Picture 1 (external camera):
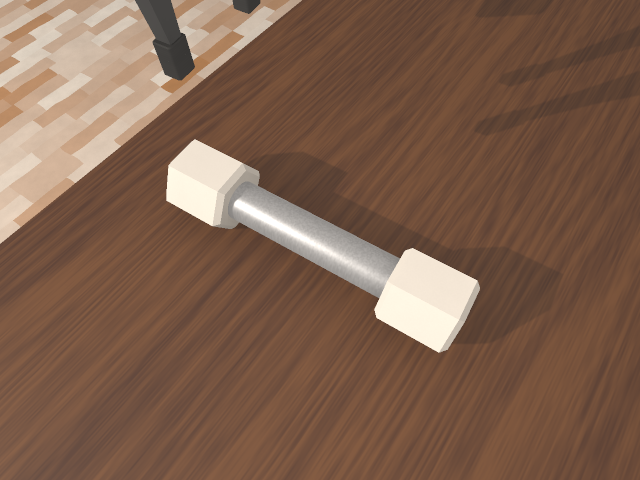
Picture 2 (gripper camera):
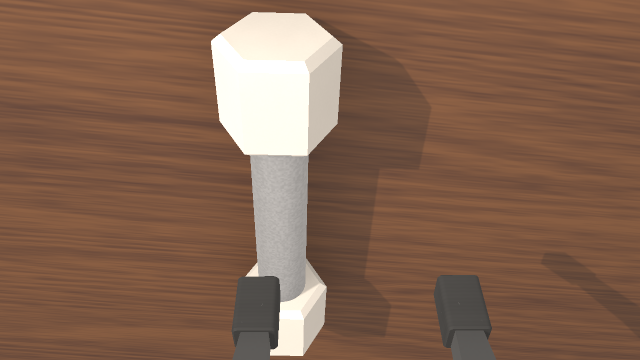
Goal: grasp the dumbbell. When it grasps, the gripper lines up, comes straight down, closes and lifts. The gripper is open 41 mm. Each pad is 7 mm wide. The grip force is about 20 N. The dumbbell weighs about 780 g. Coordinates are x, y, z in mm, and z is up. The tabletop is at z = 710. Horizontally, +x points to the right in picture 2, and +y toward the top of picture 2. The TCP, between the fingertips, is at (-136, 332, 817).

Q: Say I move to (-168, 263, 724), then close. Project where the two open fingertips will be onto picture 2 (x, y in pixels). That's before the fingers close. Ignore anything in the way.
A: (229, 213) and (316, 212)

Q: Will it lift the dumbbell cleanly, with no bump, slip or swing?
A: Yes

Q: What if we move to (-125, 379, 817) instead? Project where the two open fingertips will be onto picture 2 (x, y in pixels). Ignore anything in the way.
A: (324, 151) and (520, 150)

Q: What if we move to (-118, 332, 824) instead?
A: (350, 305) and (510, 304)
